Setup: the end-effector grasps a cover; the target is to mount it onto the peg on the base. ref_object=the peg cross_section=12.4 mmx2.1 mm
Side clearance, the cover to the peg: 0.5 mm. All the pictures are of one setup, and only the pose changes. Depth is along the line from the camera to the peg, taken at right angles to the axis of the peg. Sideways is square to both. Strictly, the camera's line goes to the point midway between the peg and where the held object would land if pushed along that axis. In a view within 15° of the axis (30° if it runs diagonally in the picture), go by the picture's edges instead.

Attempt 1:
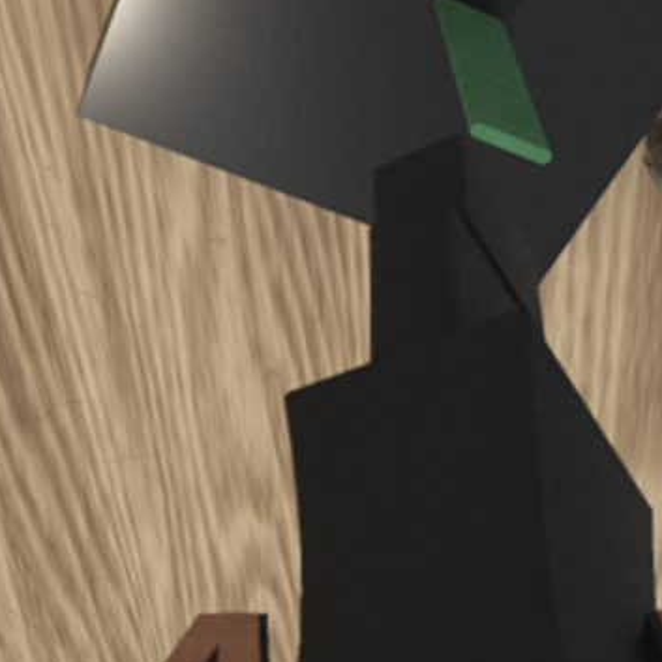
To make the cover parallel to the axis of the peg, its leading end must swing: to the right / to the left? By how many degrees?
6° left
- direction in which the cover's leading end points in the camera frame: [0.07, -0.74, 0.67]

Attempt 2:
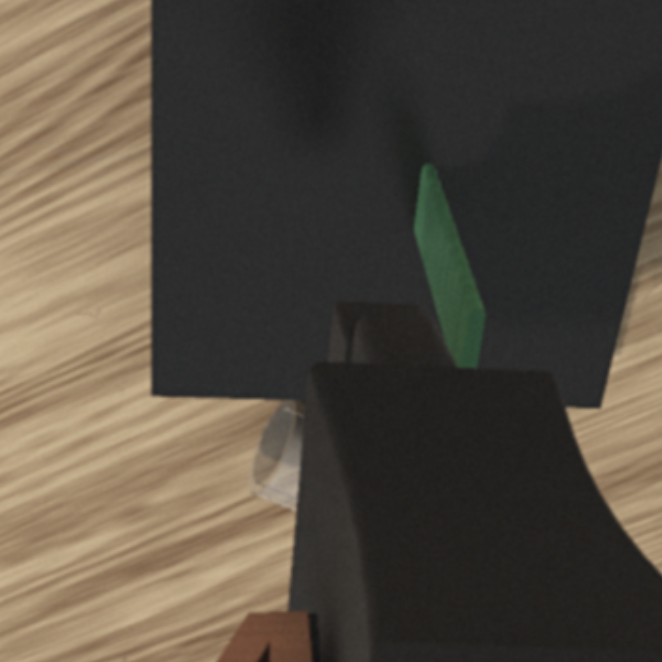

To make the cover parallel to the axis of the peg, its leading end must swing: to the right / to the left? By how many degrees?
4° right
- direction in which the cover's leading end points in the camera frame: [-0.02, -0.38, 0.93]

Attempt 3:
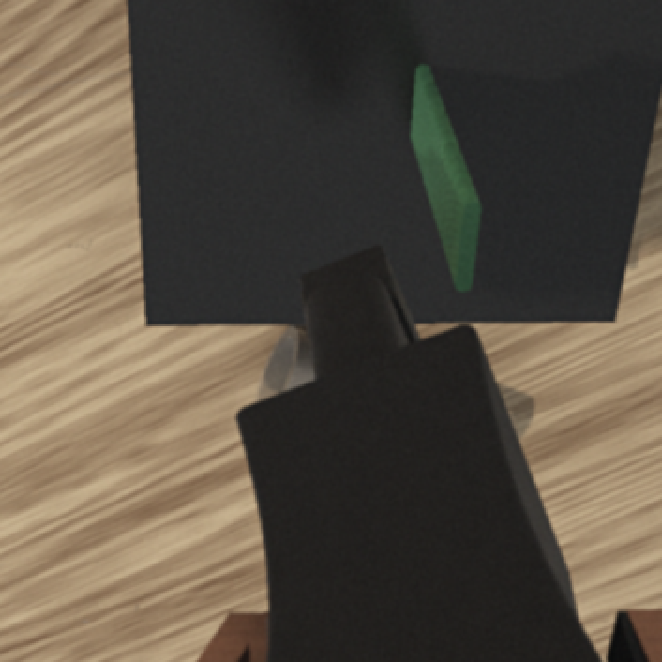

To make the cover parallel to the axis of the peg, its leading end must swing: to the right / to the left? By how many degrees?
2° right
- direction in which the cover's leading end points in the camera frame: [-0.01, -0.50, 0.87]

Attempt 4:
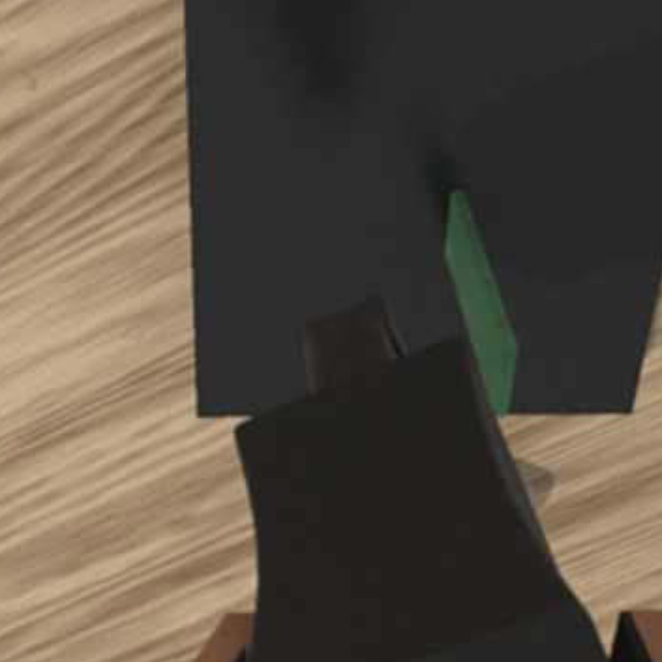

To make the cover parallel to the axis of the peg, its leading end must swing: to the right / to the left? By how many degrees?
3° right
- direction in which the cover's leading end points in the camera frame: [0.01, -0.38, 0.93]

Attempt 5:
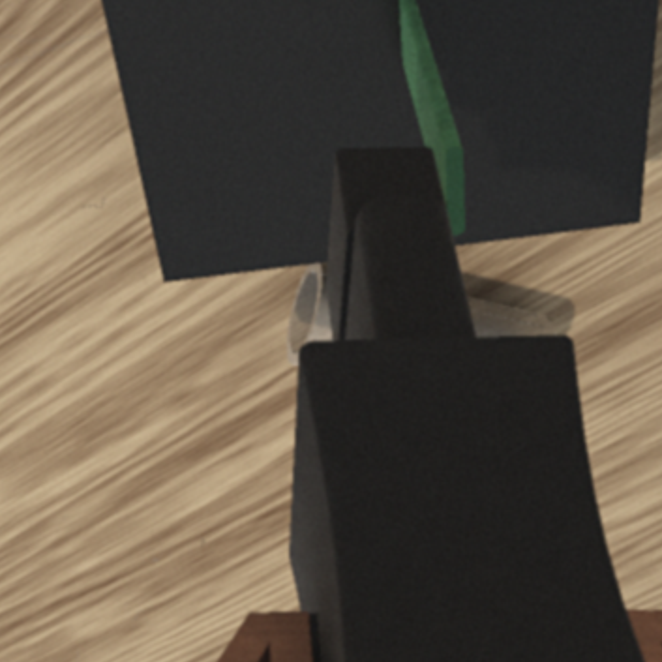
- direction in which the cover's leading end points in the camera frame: [-0.03, -0.72, 0.69]

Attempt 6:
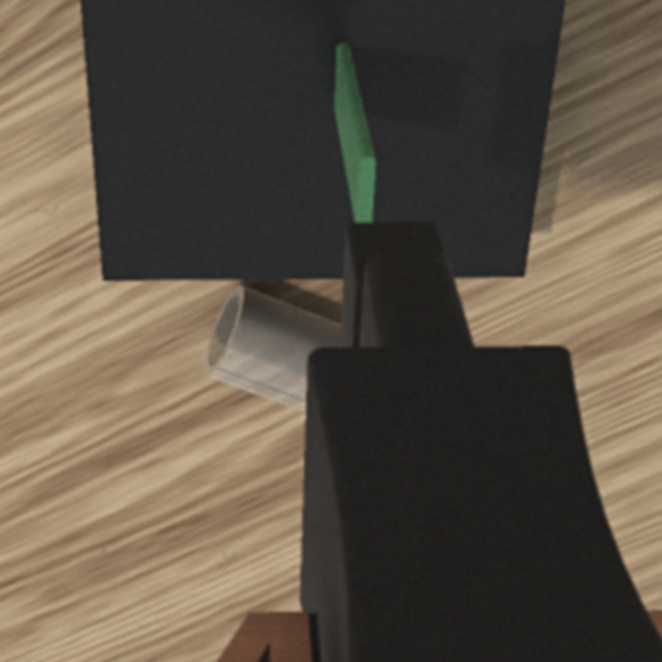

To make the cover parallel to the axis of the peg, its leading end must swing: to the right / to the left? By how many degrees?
0°
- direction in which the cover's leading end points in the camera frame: [0.00, -0.57, 0.82]

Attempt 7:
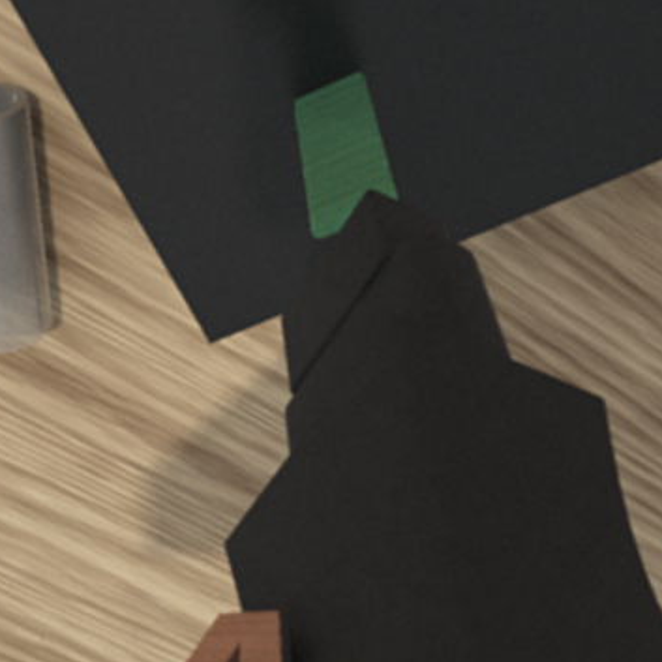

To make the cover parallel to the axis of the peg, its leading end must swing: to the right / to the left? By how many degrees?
1° right
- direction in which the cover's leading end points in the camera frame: [-0.04, -0.62, 0.78]

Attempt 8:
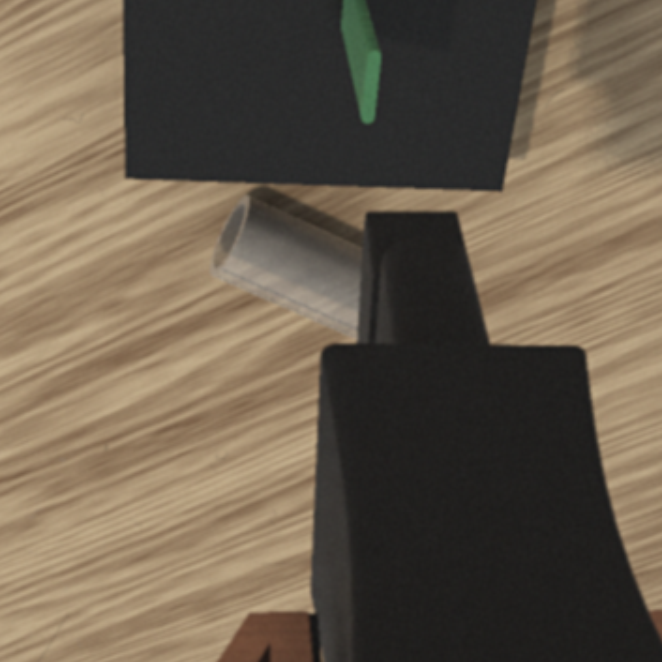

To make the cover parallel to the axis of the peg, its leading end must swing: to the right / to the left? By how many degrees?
2° left
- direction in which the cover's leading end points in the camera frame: [0.03, -0.59, 0.81]
